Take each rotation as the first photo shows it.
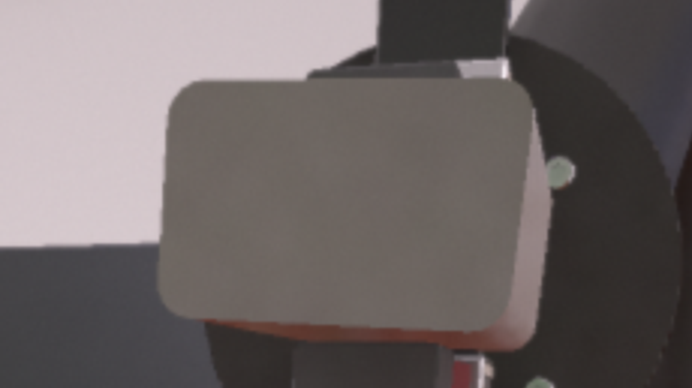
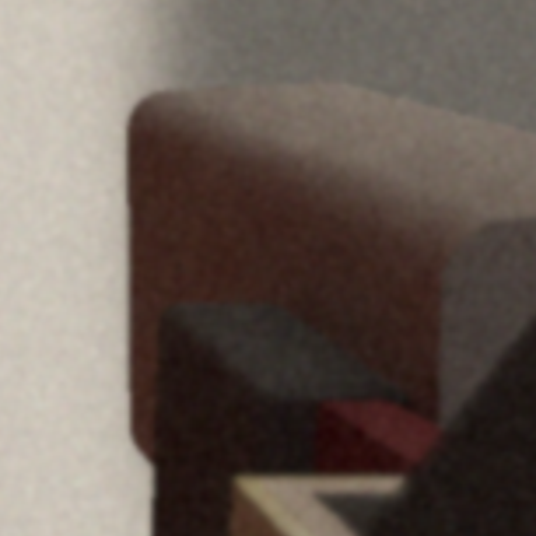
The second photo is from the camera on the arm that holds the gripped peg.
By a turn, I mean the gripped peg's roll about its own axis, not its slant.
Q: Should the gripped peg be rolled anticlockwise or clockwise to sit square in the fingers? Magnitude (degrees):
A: anticlockwise, 3°

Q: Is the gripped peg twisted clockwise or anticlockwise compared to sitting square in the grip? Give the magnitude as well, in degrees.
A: clockwise, 3°
